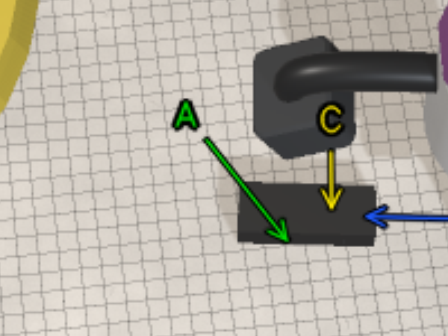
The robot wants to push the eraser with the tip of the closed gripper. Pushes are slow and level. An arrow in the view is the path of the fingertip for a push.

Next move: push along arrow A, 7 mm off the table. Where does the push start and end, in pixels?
From (206, 139) to (286, 239)

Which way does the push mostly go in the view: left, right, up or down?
down

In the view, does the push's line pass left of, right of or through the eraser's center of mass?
Left of it

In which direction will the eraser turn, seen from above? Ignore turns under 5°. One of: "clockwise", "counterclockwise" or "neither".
counterclockwise
